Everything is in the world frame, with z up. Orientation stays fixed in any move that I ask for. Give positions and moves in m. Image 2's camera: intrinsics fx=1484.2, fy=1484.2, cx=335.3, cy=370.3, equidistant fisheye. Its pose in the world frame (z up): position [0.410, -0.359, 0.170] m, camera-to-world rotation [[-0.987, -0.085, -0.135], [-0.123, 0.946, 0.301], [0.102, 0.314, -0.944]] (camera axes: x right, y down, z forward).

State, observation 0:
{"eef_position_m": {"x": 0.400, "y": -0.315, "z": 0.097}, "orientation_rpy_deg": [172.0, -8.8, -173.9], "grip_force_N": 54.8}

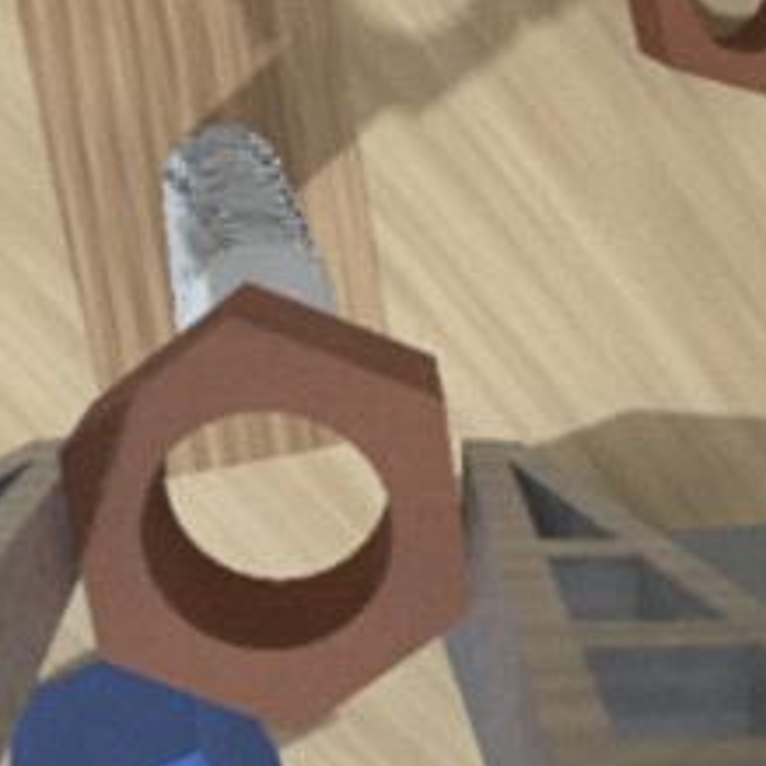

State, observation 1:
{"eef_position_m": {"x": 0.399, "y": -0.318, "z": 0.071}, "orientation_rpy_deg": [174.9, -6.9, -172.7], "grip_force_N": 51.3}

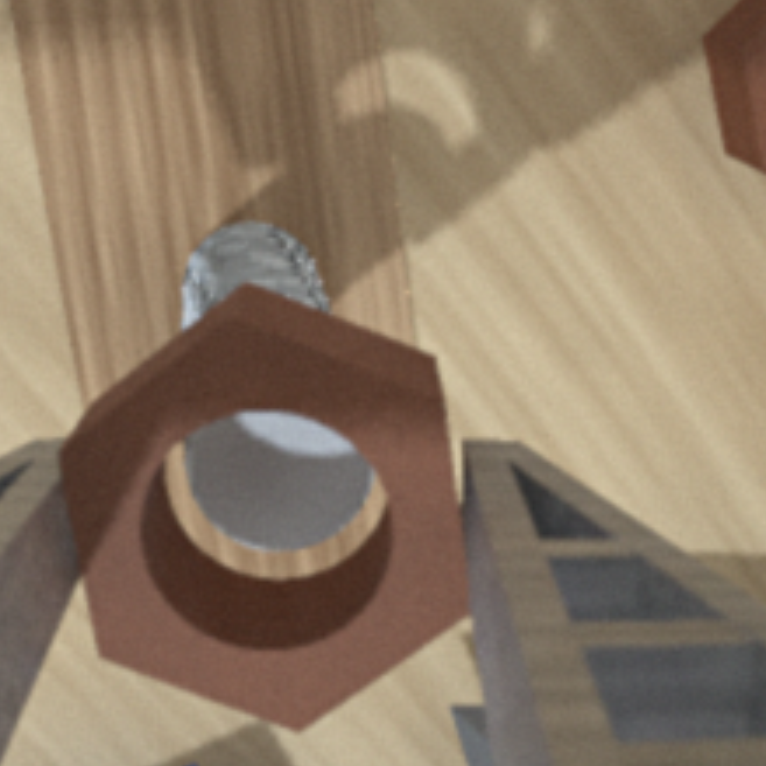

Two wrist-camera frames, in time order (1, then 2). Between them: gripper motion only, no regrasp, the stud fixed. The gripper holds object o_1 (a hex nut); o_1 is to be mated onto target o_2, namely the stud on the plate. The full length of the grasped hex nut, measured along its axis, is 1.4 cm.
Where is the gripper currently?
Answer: {"x": 0.399, "y": -0.318, "z": 0.071}
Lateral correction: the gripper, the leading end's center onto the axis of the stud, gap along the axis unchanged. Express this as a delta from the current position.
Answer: {"x": -0.001, "y": 0.003, "z": 0.000}
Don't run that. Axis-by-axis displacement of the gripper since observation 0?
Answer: {"x": -0.001, "y": -0.003, "z": -0.026}
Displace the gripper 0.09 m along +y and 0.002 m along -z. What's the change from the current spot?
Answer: {"x": 0.000, "y": 0.090, "z": -0.002}
